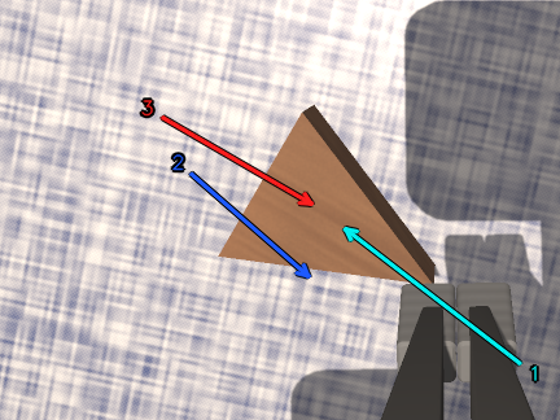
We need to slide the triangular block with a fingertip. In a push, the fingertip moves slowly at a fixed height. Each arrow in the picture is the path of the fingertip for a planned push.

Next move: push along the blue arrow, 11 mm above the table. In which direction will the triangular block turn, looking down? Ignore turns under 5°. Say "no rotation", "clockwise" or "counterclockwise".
counterclockwise
